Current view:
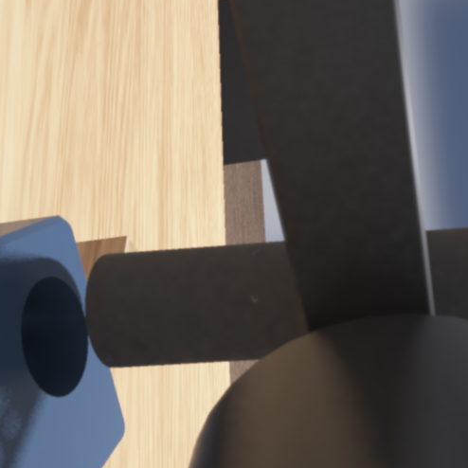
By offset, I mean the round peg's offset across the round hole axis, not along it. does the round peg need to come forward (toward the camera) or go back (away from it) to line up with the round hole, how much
forward, 3.6 mm
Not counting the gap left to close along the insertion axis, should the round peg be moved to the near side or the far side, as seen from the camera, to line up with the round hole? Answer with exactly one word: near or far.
near
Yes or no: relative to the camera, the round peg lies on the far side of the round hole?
Yes
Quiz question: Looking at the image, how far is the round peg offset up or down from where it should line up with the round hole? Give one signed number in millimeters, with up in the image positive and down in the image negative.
+4.4 mm
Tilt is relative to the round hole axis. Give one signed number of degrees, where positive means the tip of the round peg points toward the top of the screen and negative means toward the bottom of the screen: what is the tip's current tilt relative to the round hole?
3.2
